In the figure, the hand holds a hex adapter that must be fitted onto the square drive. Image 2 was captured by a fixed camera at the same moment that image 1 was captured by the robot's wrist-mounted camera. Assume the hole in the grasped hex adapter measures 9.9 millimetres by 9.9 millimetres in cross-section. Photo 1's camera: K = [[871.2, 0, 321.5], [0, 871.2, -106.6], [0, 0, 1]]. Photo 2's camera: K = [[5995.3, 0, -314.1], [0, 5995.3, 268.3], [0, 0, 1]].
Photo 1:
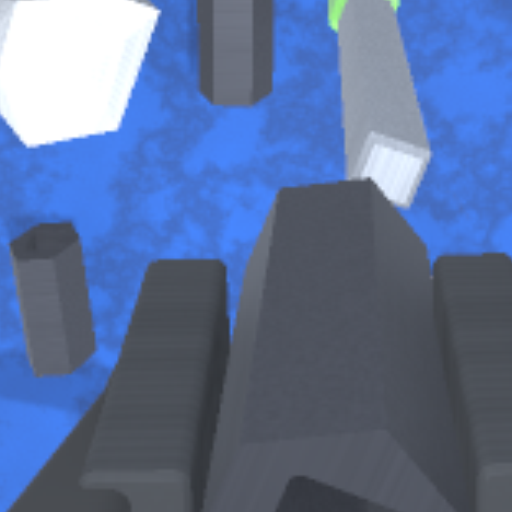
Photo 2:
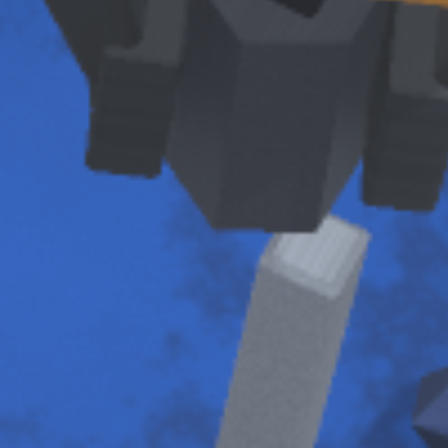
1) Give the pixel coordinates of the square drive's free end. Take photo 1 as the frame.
[389, 174]
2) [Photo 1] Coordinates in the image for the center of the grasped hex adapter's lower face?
[335, 255]
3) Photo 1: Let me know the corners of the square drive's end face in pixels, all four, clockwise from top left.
[373, 141], [426, 159], [405, 207], [353, 190]
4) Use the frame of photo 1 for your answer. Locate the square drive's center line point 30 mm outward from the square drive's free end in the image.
[412, 319]
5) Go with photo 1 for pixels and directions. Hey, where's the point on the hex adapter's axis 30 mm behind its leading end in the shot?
[331, 453]
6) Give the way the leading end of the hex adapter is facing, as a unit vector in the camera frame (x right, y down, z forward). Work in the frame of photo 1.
[0.03, -0.15, 0.99]
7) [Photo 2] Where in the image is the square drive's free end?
[315, 243]
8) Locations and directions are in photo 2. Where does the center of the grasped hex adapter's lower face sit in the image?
[262, 156]
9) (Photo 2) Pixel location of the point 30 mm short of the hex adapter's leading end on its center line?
[284, 10]
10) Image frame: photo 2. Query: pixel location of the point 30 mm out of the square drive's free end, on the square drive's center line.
[347, 116]
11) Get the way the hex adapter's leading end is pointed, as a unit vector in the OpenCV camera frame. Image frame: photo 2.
[0.01, 0.49, 0.87]
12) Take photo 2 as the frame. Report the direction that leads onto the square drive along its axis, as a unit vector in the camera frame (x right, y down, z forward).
[-0.02, 0.44, 0.90]
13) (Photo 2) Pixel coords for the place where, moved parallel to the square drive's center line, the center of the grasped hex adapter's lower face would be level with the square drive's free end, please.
[244, 234]
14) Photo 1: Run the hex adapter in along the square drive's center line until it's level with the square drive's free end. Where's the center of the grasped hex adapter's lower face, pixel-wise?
[333, 175]
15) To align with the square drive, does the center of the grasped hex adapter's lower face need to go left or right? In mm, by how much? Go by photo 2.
right, 7.8 mm
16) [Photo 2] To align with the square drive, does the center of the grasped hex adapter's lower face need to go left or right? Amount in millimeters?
right, 7.8 mm
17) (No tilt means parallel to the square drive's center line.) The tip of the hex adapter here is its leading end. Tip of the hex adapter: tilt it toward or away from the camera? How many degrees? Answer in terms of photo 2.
Away, 2°
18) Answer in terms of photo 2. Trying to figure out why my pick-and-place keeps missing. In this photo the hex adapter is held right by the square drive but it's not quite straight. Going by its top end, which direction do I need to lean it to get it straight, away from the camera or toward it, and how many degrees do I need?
Toward the camera, 2°
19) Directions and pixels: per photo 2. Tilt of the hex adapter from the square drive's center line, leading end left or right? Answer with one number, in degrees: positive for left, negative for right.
-2
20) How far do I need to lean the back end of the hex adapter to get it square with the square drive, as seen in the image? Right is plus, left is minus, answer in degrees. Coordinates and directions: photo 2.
2°
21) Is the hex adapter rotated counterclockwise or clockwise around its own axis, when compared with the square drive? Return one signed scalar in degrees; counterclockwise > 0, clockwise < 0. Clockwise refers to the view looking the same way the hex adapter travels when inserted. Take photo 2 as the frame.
-2
